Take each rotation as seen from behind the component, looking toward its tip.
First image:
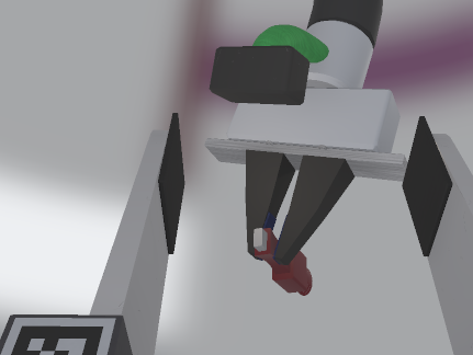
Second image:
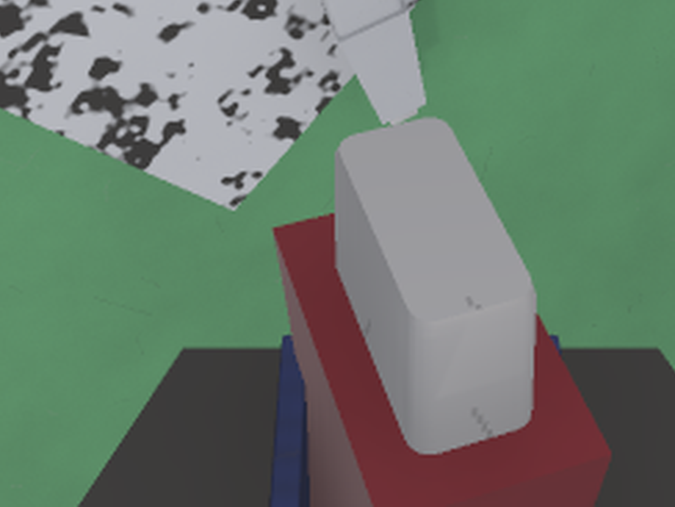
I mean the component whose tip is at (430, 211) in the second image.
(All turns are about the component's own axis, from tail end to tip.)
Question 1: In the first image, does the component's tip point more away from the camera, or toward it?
Toward
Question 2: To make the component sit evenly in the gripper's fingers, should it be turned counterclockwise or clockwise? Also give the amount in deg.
Counterclockwise, 19°
